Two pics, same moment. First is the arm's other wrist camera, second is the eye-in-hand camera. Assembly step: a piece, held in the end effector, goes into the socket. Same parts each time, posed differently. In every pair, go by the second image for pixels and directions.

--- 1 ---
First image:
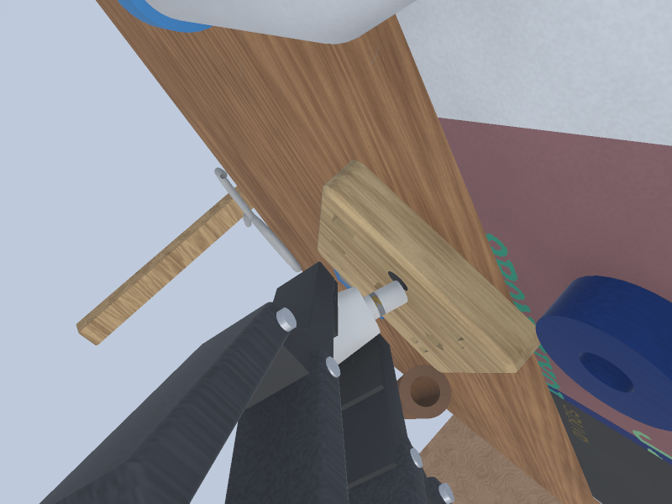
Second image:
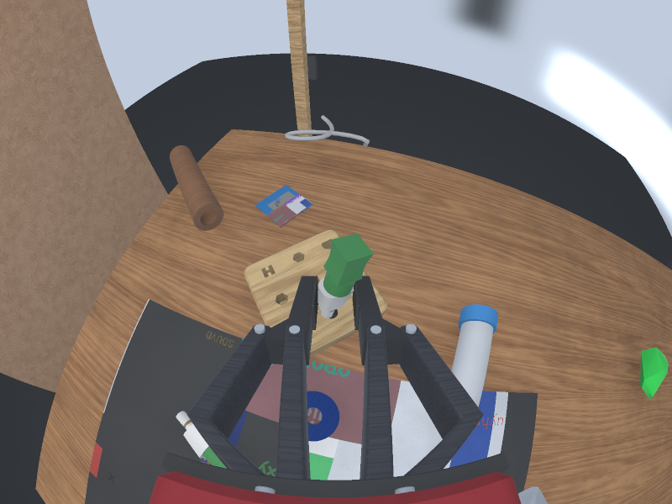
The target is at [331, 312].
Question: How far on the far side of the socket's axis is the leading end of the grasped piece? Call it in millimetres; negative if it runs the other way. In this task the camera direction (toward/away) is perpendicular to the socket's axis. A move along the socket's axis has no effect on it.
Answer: -0.6
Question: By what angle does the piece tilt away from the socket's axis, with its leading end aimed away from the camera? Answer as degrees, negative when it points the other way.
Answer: -10

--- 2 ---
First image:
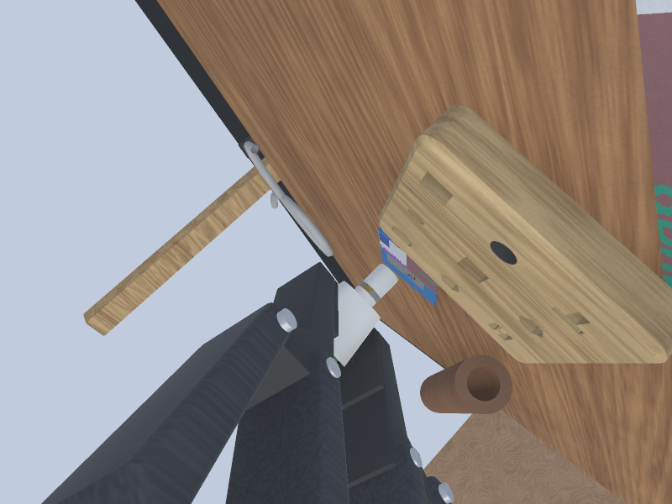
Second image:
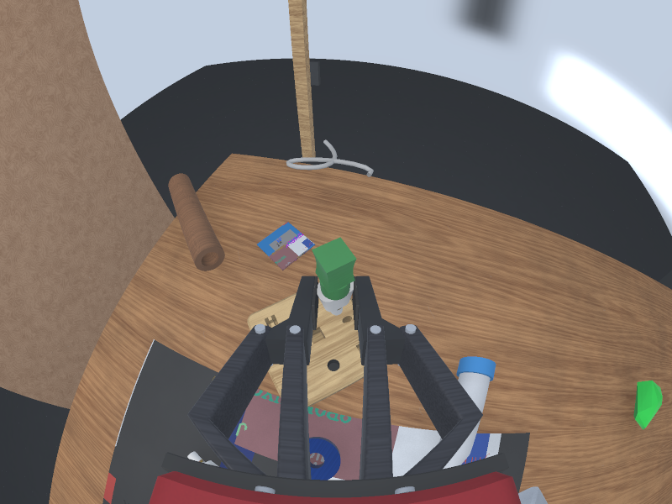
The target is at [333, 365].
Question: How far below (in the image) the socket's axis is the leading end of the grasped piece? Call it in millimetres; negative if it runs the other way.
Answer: -33.0
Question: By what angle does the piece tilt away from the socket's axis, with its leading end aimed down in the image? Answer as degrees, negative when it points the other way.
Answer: 2

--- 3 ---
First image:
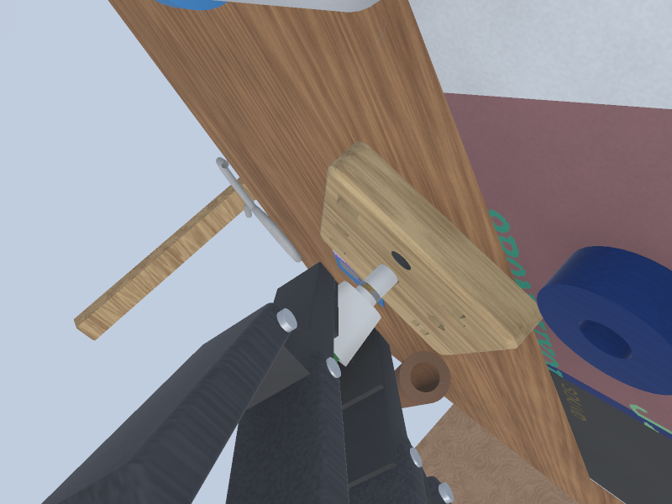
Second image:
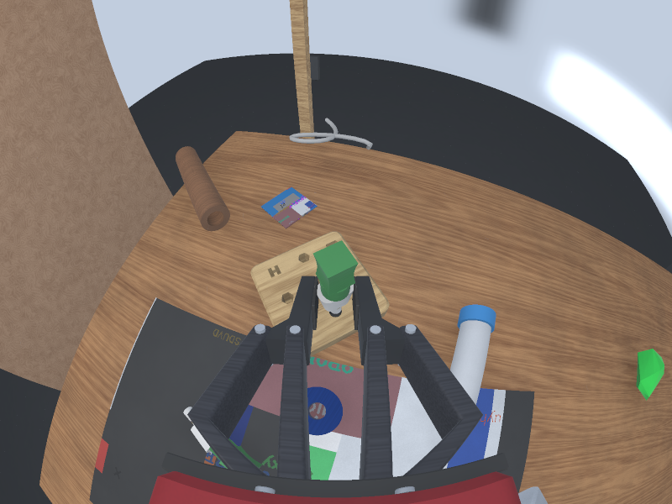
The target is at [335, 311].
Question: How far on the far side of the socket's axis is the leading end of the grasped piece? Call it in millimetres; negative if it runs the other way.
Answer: 0.0
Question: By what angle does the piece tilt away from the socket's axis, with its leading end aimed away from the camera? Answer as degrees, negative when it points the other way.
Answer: 0

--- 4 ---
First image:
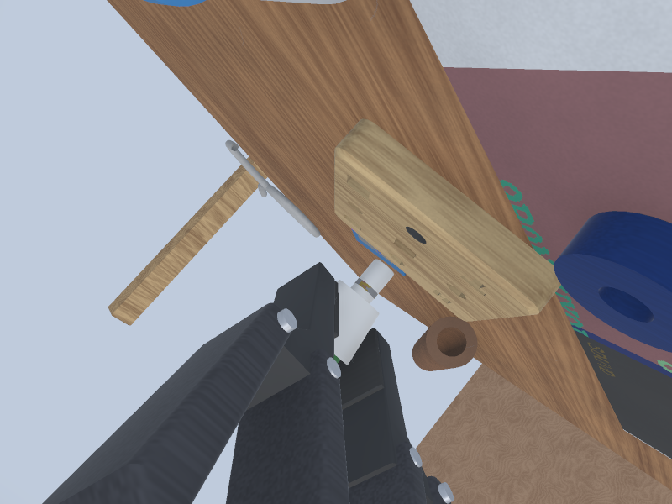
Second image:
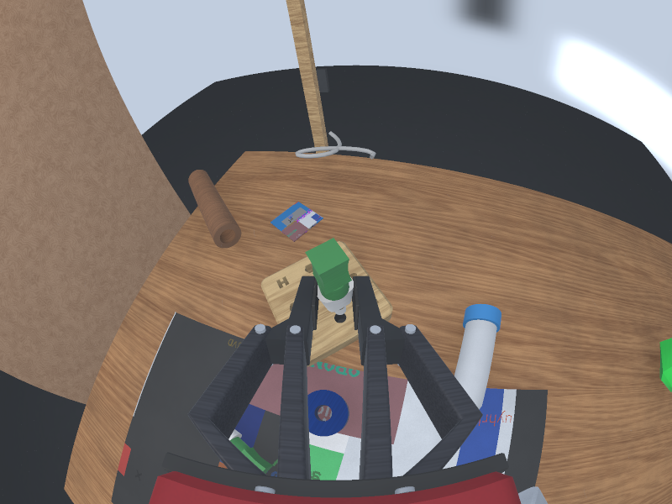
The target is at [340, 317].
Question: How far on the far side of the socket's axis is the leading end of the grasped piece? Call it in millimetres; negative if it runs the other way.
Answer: -0.5
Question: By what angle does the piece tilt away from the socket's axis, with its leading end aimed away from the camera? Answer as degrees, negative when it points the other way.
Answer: 0

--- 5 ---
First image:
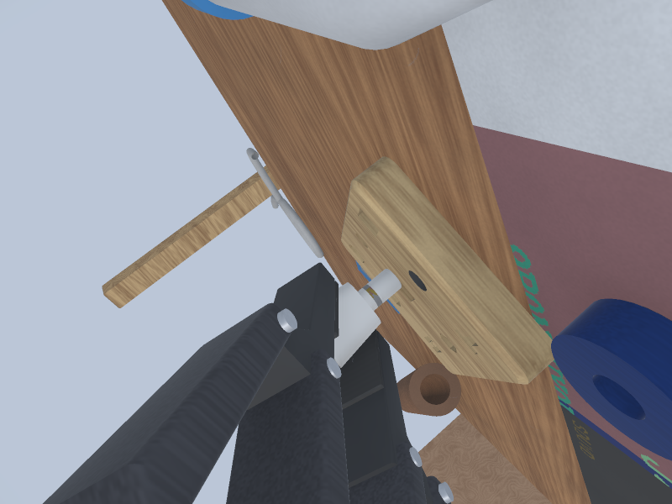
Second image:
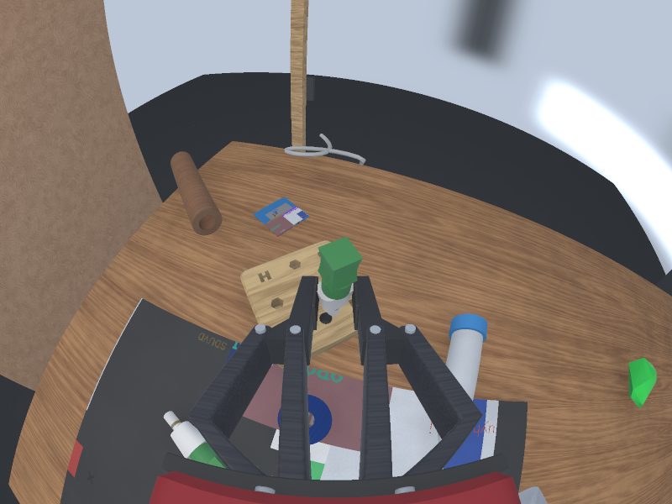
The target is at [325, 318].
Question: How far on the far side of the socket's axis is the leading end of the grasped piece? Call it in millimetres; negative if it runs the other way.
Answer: 3.6
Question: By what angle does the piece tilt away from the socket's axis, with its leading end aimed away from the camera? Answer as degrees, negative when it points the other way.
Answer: 1

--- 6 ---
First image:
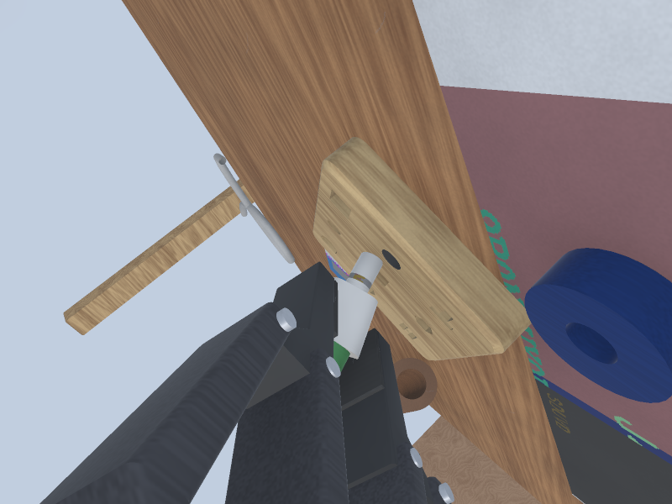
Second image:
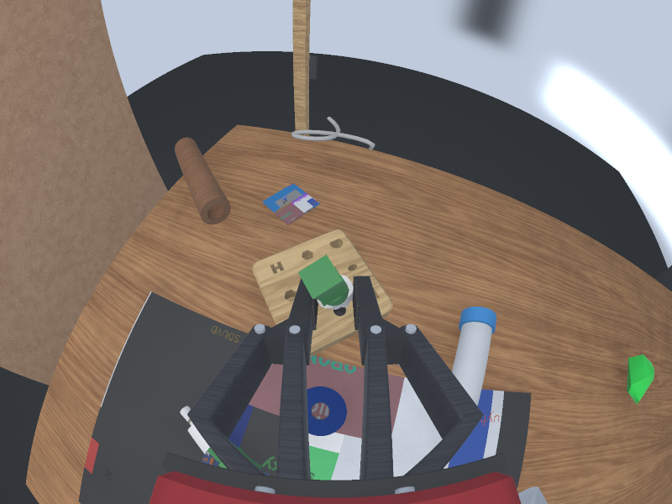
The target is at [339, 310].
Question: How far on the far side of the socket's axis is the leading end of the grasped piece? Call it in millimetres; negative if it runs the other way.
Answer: 5.1
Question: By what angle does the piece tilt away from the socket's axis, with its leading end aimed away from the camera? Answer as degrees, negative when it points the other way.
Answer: 15
